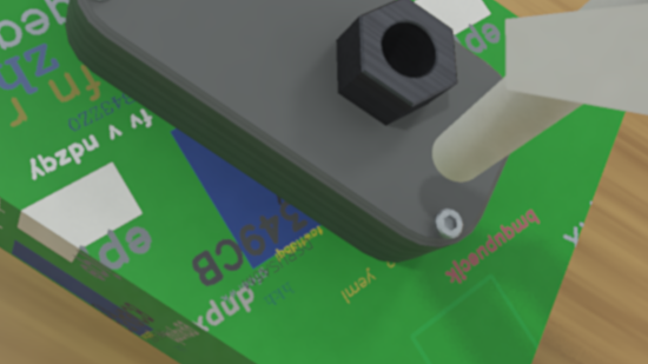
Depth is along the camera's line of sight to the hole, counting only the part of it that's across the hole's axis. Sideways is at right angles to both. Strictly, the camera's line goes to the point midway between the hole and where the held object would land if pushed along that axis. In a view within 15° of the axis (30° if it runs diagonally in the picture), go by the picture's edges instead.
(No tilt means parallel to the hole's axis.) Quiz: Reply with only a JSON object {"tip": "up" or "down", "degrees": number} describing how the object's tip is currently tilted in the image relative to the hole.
{"tip": "down", "degrees": 5}

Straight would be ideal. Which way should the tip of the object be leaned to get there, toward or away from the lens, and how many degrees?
Toward the lens, 9°

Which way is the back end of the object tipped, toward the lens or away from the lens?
Toward the lens

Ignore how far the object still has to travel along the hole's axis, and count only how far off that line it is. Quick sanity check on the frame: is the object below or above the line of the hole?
Below

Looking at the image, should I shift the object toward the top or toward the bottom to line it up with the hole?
Shift it toward the top of the image.

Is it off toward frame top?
No

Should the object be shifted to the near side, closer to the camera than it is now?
No

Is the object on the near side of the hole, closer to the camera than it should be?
Yes
